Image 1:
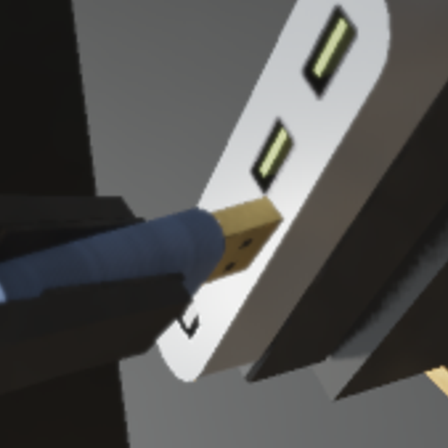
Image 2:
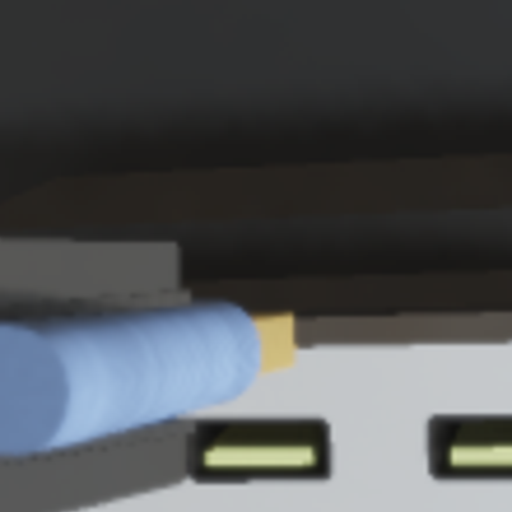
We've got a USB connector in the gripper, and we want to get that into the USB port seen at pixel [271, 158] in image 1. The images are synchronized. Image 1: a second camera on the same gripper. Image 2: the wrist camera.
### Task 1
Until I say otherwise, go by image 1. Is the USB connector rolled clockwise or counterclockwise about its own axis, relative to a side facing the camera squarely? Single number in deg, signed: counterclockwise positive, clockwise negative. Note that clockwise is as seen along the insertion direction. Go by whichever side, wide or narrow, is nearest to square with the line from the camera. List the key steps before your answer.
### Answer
Across its tip, its midline runs from (248, 221) to (267, 245)
Square to the camera, that would run from (253, 218) to (262, 248)
So it's rolled about 27° counterclockwise
Final answer: 27
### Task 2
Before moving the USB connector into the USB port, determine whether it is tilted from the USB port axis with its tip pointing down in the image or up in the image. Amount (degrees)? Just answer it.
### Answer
3° up
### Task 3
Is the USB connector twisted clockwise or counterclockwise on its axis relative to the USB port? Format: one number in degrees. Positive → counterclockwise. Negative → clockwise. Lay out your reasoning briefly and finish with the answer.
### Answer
Across its tip, its midline runs from (248, 221) to (267, 245)
Matched to the USB port, that would run from (248, 221) to (267, 245)
So it's rolled about 0°
Final answer: 0
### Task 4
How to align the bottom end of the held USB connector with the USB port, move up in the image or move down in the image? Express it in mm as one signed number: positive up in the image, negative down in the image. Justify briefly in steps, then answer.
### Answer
Tip at (257, 233), USB port at (271, 158)
Gap along the axis ≈ 8.8 mm
Pushed straight in, it lands at (309, 221)
Its miss has a component of 70.0 px down in the image
Scale that way ≈ 6.84 px/mm
Offset = 70.0 / 6.84 = 10.2 mm
Final answer: 10.2
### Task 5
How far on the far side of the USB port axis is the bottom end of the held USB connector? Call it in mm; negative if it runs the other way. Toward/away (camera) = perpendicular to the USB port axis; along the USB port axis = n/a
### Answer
-6.1
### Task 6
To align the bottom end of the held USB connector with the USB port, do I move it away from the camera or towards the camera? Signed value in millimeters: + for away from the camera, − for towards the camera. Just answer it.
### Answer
6.1
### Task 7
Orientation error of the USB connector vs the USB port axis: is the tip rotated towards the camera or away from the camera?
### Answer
away
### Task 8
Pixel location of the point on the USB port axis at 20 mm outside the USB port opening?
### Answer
(154, 180)
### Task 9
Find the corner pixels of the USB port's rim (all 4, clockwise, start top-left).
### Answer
(278, 117), (294, 143), (265, 196), (250, 171)
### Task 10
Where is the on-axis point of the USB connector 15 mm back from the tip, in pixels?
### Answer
(178, 258)
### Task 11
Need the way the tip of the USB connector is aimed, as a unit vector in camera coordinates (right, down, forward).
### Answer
[0.77, -0.22, 0.60]
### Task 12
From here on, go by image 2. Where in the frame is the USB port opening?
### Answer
(256, 449)
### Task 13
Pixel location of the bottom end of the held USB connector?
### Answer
(227, 340)
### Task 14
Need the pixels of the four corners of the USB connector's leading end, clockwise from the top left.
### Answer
(160, 314), (294, 312), (296, 367), (162, 367)
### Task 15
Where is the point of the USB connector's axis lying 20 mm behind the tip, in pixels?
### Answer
(129, 358)
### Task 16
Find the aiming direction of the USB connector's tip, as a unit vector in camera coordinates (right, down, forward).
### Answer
[0.42, -0.03, 0.91]
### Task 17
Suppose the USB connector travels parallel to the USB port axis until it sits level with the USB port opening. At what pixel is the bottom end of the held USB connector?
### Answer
(249, 318)
